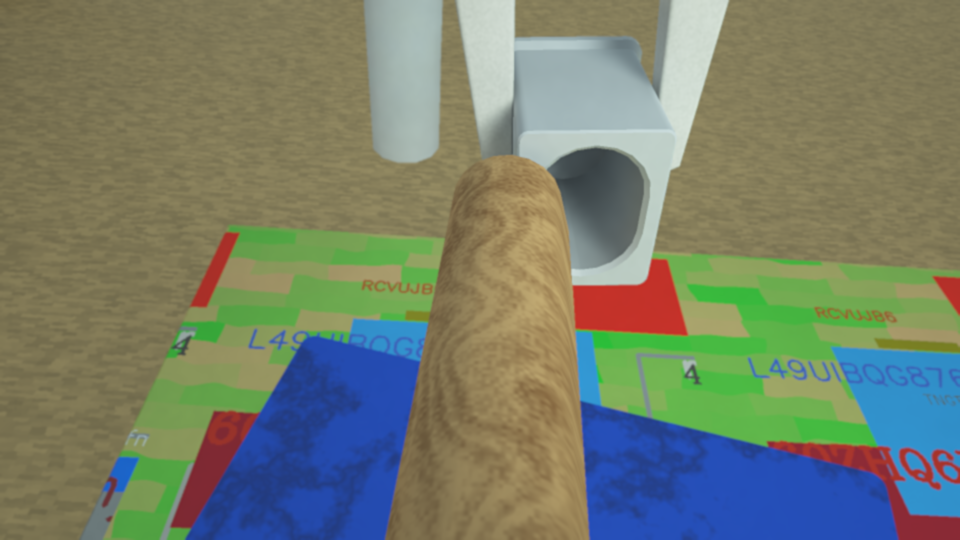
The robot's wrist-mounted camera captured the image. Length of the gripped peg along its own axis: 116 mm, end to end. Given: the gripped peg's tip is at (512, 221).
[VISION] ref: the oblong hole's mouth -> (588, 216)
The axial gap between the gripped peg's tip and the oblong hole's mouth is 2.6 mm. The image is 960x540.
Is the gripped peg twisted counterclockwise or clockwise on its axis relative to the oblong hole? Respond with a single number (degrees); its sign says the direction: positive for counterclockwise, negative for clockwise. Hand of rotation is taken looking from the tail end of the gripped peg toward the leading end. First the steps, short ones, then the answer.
Across its leading end, its midline runs from (461, 230) to (564, 211)
Matched to the oblong hole, that would run from (459, 219) to (565, 223)
So it's rolled about 15° counterclockwise
Answer: 15

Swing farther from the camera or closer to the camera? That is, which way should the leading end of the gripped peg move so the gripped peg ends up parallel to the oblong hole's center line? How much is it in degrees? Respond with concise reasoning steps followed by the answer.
Leading end at (512, 221)
50 mm back along its center line: (500, 429)
If it were straight, that would be at (528, 439)
The difference has a component of 12.0 px closer to the camera
At about 4.46 px/mm, that's 12.0 / 4.46 = 2.7 mm
Its tail end leans asin(2.7 / 50) = 3° that way, so its leading end points farther from the camera
Answer: closer, 3°

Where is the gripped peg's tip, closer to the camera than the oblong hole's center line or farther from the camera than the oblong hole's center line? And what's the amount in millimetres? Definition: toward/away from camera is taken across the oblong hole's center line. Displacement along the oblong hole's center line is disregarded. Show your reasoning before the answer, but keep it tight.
Leading end at (512, 221), oblong hole at (588, 216)
Gap along the axis ≈ 2.6 mm
Pushed straight in, it lands at (511, 213)
Its miss has a component of 14.8 px closer to the camera
Scale that way ≈ 4.07 px/mm
Offset = 14.8 / 4.07 = 3.6 mm
Answer: closer, 3.6 mm

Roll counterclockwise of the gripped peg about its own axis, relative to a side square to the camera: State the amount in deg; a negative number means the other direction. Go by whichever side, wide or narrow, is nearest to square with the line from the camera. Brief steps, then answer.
Across its leading end, its midline runs from (461, 230) to (564, 211)
Square to the camera, that would run from (459, 218) to (565, 224)
So it's rolled about 16° counterclockwise
Answer: 16

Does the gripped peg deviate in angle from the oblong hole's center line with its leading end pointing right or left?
right

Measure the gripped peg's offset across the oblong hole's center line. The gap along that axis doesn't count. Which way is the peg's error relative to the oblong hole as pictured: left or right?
Left

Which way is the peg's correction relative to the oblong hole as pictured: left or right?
Right

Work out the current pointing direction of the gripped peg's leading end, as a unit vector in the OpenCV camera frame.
[0.07, -0.62, 0.78]

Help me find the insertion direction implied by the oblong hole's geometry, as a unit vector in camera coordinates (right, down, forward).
[-0.01, -0.65, 0.76]

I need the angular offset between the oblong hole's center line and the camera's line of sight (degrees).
37°

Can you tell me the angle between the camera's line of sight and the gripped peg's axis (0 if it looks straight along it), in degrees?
34°
